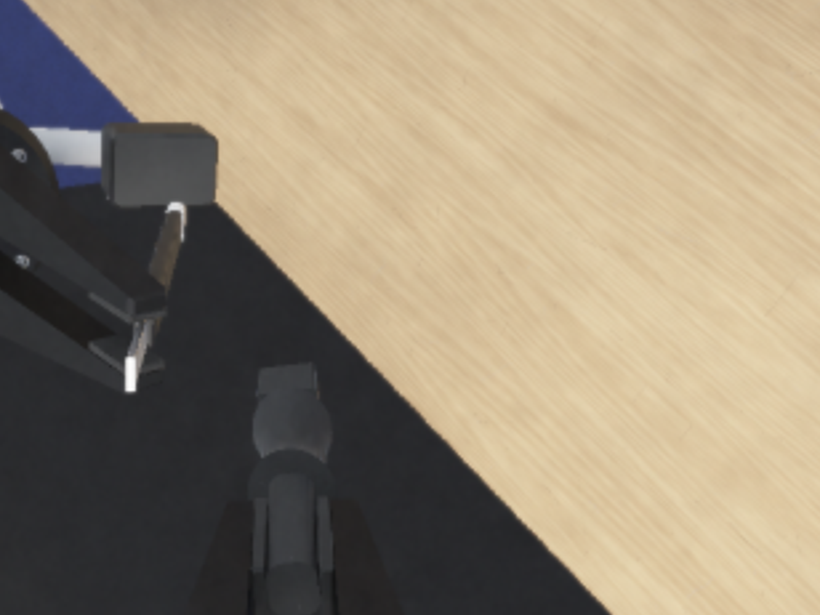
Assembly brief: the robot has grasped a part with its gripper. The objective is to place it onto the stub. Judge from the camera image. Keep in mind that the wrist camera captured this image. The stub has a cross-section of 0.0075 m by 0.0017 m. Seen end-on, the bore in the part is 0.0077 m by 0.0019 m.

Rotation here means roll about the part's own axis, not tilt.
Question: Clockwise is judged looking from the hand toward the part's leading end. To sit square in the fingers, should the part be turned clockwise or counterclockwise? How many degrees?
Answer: Clockwise, 6 degrees
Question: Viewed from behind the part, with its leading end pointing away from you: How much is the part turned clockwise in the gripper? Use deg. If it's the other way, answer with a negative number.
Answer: -6
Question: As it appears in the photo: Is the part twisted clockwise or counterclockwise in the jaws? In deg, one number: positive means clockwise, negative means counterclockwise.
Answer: -6
